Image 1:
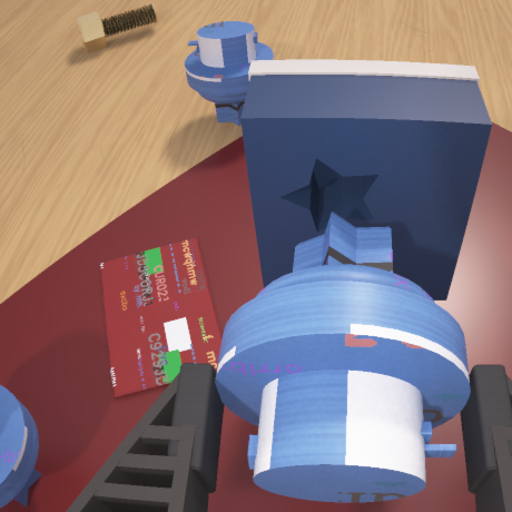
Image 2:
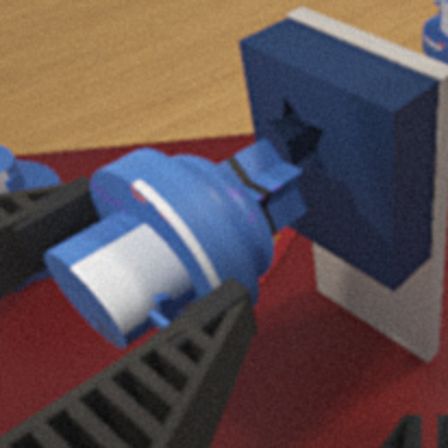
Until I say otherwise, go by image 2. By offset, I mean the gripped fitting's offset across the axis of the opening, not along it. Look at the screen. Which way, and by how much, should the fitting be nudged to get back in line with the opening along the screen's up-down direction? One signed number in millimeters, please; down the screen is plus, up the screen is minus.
-5.7 mm

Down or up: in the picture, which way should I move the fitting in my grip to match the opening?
up
